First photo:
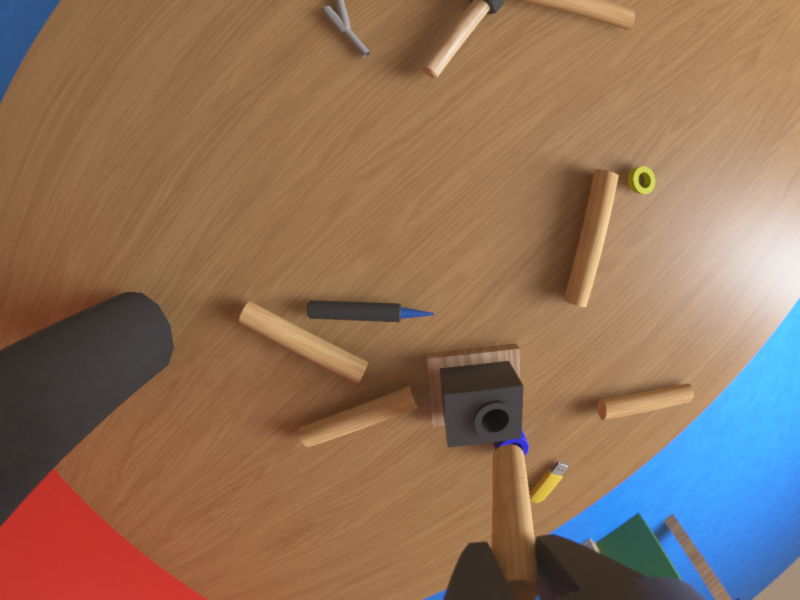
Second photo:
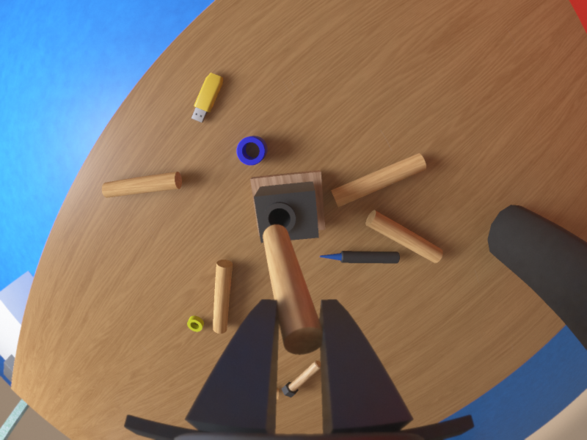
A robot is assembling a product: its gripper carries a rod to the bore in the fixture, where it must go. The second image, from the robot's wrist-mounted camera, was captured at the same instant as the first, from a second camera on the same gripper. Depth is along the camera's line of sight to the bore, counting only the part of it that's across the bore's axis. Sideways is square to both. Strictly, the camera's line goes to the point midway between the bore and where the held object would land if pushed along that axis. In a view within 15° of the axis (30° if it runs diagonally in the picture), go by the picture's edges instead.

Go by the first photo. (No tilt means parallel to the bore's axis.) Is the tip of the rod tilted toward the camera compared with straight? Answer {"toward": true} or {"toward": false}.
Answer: {"toward": false}
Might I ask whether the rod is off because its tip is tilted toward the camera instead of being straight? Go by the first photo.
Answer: No
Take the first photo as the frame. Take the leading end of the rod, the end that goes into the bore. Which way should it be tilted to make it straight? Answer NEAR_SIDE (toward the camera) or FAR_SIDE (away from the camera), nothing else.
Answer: NEAR_SIDE
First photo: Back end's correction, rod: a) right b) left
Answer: a
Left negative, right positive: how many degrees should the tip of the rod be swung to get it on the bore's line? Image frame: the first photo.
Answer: -8°
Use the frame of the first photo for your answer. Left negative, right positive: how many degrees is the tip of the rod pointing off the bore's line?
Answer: 8°
